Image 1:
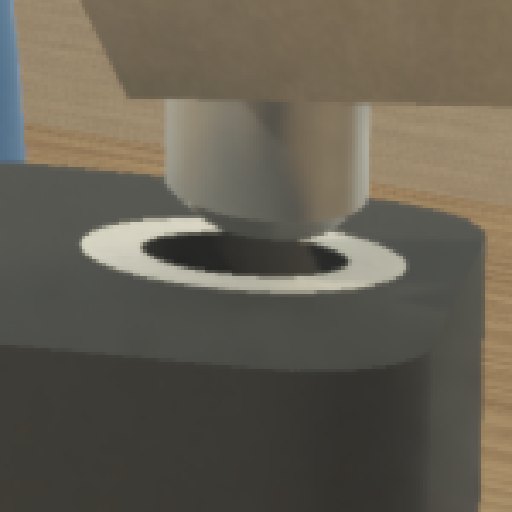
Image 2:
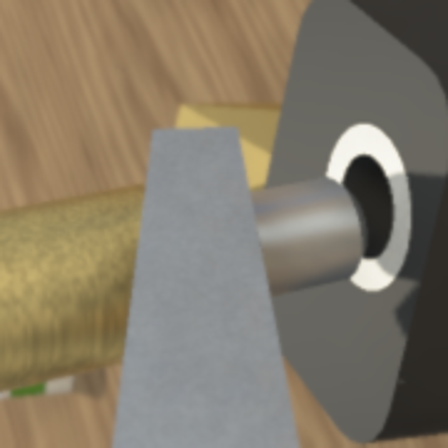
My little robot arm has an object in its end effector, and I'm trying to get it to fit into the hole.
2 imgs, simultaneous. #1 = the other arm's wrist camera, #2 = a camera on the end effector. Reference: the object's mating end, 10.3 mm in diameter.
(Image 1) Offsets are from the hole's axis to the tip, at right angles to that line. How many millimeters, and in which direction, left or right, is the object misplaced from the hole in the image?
1.1 mm, right

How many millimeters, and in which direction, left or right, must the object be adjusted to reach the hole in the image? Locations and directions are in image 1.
1.1 mm, left

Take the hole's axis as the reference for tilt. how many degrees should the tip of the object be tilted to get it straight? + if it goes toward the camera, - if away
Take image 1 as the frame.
+8°

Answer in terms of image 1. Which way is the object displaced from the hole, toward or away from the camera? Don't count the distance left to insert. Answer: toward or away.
toward

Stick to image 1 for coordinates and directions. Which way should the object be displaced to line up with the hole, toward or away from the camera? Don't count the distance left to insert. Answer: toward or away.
away
